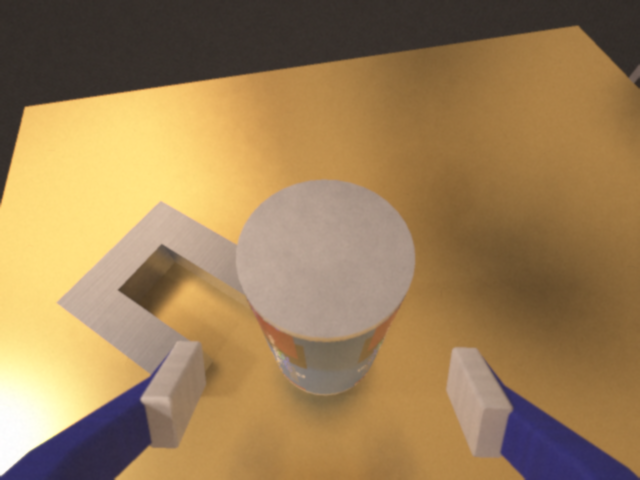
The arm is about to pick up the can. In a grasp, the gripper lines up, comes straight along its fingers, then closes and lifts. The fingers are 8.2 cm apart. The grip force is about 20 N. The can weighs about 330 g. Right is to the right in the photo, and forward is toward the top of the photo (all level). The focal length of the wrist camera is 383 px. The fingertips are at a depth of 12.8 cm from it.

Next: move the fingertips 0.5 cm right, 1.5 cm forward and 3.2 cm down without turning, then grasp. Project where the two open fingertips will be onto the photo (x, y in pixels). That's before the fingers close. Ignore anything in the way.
(240, 344) and (433, 348)

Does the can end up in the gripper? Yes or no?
No
